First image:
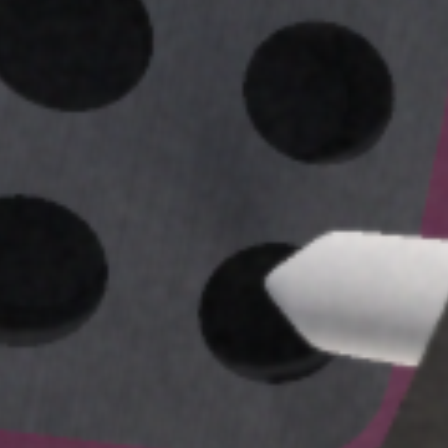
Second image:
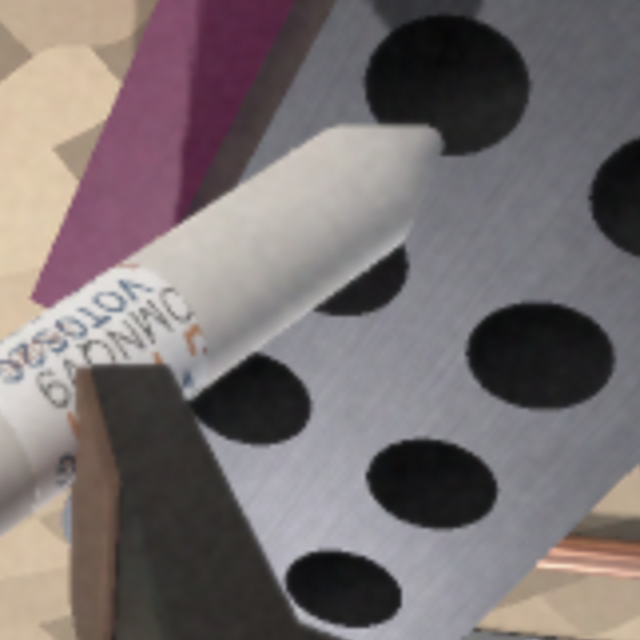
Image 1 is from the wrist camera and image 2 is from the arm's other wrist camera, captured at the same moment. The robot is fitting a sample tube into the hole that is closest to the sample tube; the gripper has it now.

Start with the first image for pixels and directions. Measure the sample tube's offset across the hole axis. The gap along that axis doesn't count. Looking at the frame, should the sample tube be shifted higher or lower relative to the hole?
Lower

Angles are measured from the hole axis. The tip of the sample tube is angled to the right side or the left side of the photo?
It is angled to the left side.

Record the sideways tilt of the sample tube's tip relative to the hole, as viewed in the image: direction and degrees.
Left, 27°
